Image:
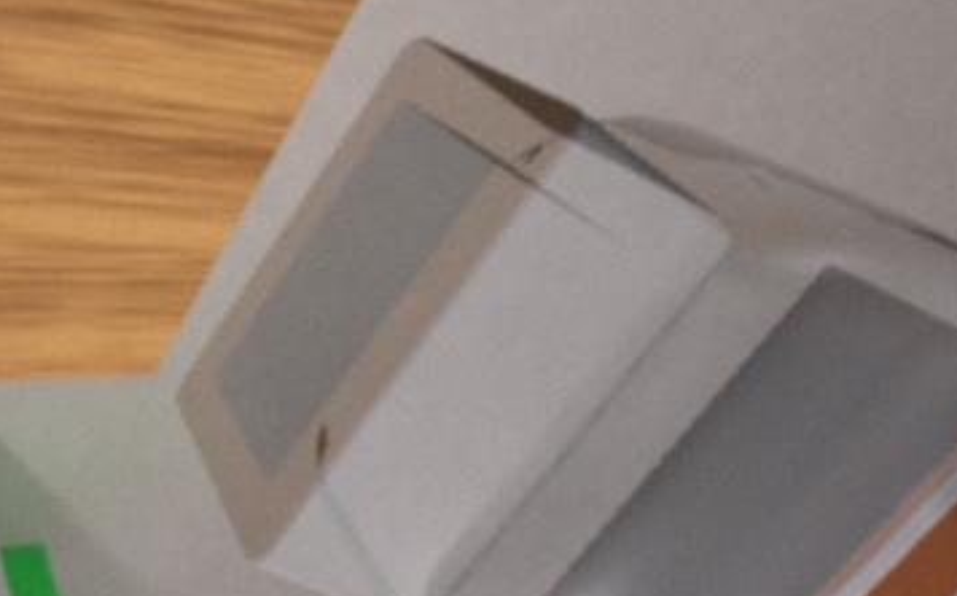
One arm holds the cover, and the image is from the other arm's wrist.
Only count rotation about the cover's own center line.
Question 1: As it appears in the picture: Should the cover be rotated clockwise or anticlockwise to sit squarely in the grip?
Clockwise

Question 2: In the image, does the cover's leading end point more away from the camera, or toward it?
Toward

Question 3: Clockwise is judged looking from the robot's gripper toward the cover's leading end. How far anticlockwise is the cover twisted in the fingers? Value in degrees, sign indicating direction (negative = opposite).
-19

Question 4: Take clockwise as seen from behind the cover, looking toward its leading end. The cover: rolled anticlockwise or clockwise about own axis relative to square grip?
Clockwise

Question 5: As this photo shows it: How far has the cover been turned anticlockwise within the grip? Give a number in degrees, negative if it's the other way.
19
